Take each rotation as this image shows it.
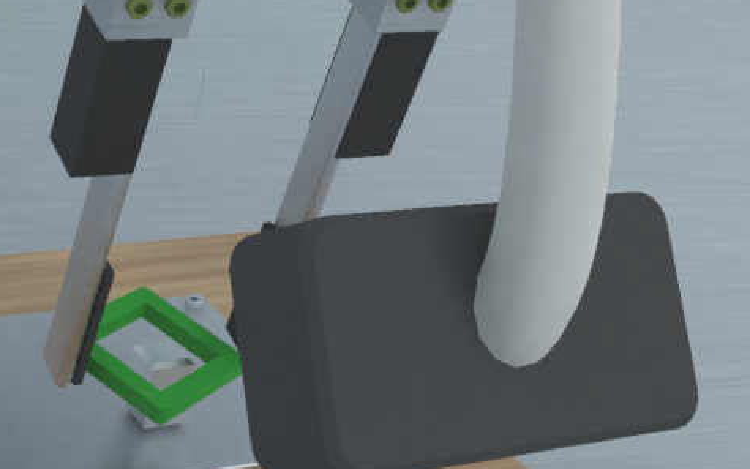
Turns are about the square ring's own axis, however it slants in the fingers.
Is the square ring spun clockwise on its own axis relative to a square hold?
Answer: No

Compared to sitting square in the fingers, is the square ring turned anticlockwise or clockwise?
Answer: Anticlockwise
